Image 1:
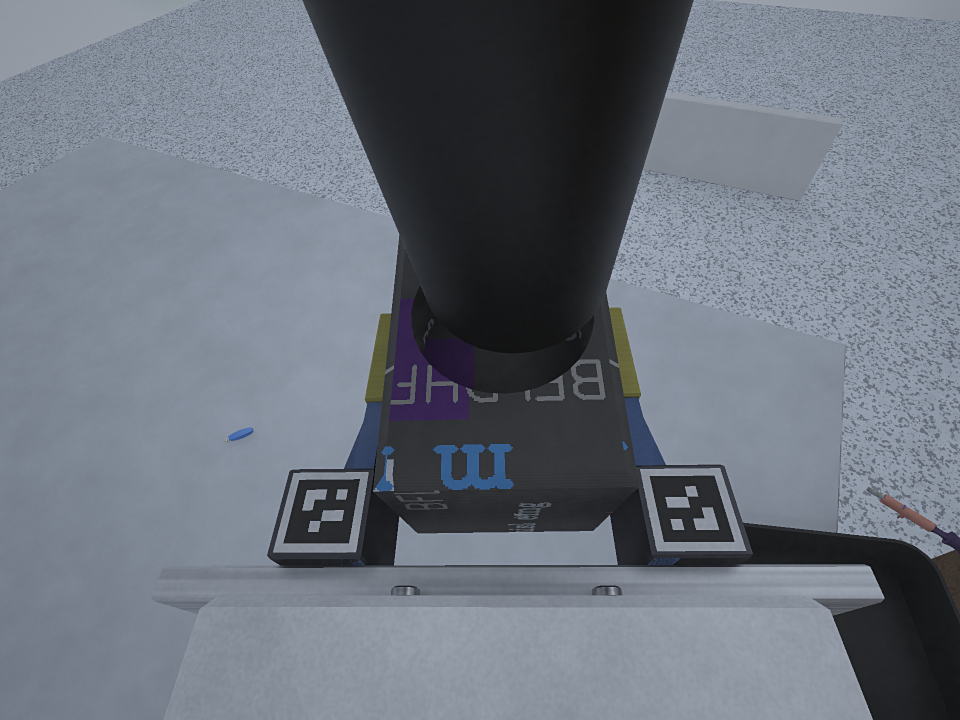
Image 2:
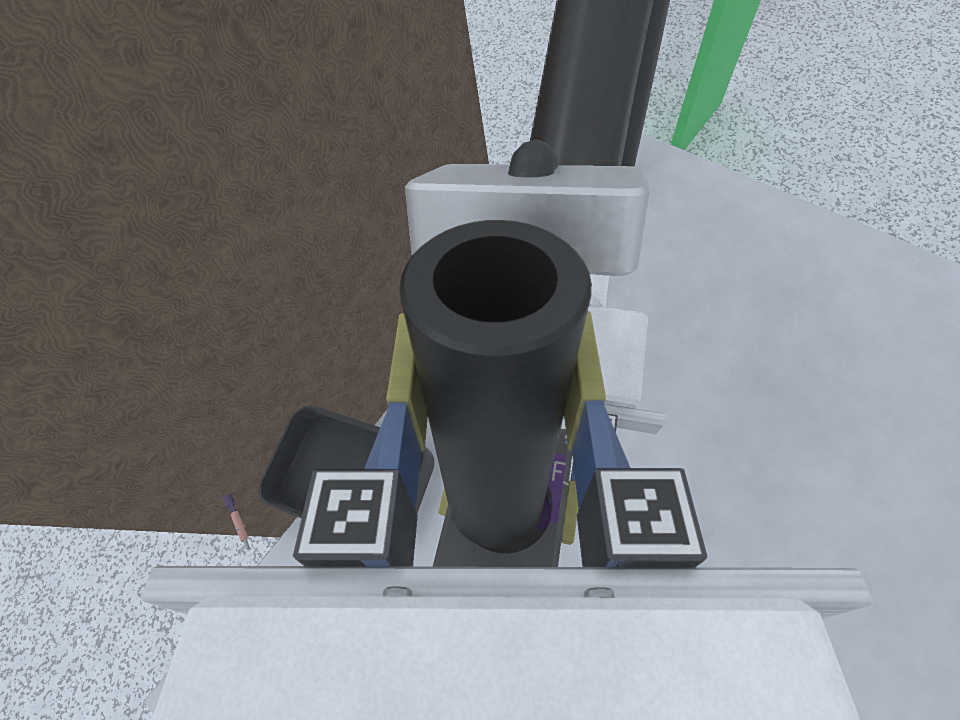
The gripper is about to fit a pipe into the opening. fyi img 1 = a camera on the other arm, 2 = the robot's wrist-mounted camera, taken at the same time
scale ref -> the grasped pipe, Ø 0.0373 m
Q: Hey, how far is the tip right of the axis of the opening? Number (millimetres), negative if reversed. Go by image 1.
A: 2.5
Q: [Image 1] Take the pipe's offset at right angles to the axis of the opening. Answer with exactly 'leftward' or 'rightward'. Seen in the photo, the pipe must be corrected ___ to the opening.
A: leftward
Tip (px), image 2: (495, 499)
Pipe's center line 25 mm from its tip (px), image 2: (495, 474)
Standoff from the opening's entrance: 11.6 mm
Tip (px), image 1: (513, 267)
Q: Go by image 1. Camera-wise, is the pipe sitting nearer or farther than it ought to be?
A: farther
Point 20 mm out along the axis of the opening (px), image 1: (501, 247)
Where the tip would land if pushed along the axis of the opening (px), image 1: (513, 301)
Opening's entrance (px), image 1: (501, 310)
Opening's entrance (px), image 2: (504, 502)
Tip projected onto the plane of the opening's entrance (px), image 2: (497, 506)
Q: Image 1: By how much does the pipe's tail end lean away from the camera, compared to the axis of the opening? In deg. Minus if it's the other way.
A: -6.9
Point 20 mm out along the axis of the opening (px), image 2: (501, 489)
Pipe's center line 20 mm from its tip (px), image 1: (510, 198)
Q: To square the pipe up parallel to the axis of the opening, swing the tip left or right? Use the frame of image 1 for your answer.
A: Left
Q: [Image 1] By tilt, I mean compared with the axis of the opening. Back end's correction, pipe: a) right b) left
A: a
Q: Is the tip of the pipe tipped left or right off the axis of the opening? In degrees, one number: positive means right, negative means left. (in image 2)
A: -4.4
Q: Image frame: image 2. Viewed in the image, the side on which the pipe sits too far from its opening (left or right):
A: Left
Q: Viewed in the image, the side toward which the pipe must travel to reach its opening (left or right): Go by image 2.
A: Right
